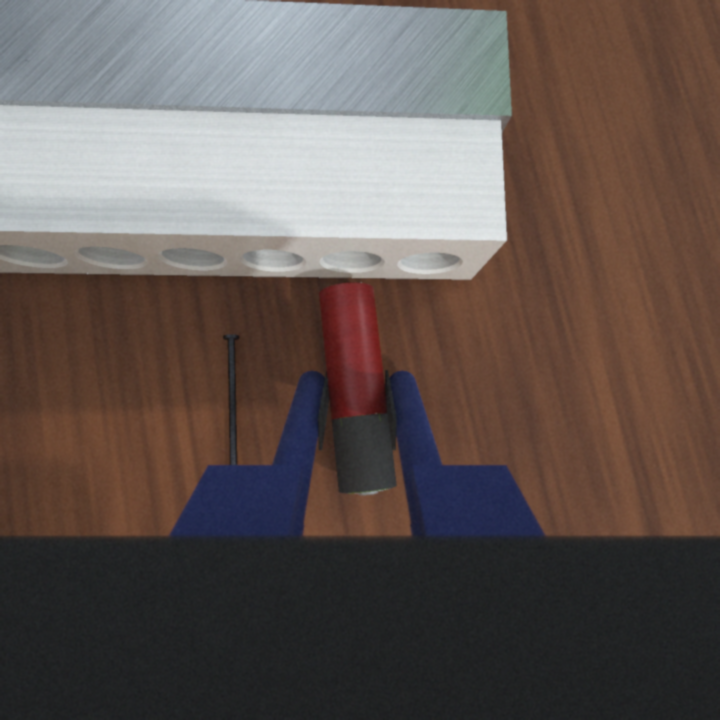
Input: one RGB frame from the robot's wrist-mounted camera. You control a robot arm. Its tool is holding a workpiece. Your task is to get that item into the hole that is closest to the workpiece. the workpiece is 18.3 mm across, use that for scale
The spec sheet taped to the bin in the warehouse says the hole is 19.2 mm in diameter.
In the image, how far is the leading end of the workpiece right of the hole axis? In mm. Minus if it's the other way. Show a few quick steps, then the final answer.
Tip at (346, 290), hole at (352, 262)
Gap along the axis ≈ 8.0 mm
Pushed straight in, it lands at (346, 267)
Its miss has a component of 6.0 px left
Scale that way ≈ 3.01 px/mm
Offset = 6.0 / 3.01 = 2.0 mm
Final answer: -2.0
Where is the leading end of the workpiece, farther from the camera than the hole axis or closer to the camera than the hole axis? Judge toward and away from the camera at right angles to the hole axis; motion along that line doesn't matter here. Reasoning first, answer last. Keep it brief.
Tip at (346, 290), hole at (352, 262)
Gap along the axis ≈ 8.0 mm
Pushed straight in, it lands at (346, 267)
Its miss has a component of 4.5 px farther from the camera
Scale that way ≈ 0.98 px/mm
Offset = 4.5 / 0.98 = 4.6 mm
Final answer: Farther
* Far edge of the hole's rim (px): (352, 271)
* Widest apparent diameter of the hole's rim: 58 px
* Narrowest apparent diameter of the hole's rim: 19 px
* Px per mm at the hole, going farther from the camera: 1.0
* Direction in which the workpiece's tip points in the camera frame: [-0.11, -0.98, 0.17]
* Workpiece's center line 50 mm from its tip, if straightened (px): (345, 442)
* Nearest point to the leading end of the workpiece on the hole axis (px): (352, 286)
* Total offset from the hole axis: 5.1 mm
